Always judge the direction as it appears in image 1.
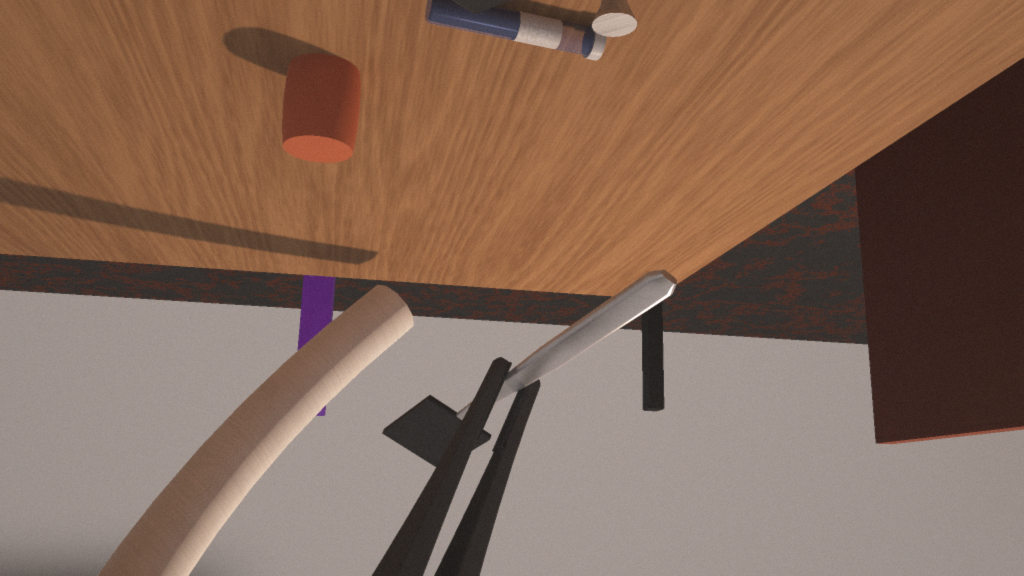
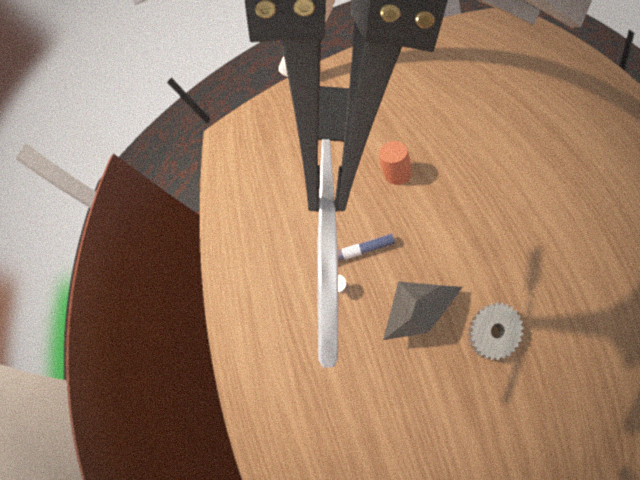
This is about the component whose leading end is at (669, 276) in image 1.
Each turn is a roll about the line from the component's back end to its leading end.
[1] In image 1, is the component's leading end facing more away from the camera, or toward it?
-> toward
